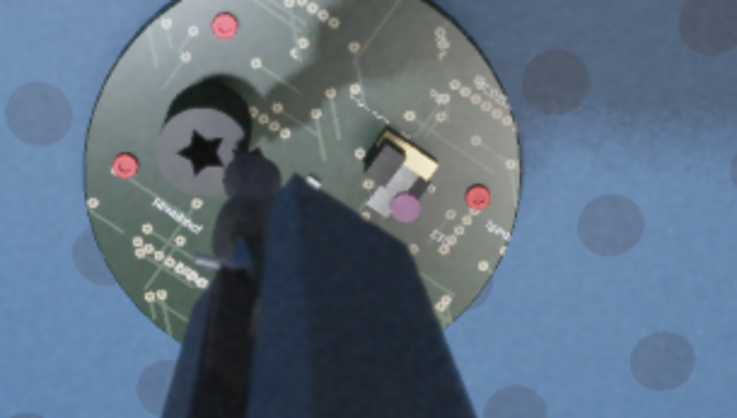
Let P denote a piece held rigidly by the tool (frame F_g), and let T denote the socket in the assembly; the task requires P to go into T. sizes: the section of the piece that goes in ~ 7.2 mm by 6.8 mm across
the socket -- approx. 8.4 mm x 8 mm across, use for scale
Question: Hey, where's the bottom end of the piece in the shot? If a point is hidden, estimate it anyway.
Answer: (246, 164)

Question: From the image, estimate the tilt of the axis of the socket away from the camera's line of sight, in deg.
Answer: 20 deg

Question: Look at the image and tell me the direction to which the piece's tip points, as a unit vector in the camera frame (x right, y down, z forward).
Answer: [-0.11, -0.08, 0.99]

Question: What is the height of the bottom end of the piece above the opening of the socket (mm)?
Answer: 1 mm

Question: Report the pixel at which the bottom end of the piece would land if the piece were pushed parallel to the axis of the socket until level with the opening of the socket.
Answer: (246, 162)

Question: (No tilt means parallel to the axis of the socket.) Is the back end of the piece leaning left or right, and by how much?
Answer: Right, 5°

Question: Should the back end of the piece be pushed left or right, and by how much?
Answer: Left, 5°

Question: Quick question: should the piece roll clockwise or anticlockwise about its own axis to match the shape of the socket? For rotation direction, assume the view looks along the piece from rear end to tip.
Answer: Clockwise

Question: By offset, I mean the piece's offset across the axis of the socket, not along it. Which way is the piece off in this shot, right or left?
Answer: It's off to the right.

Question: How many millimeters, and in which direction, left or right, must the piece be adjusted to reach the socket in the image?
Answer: 7 mm, left

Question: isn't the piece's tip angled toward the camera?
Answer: no

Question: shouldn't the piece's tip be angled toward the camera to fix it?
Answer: yes
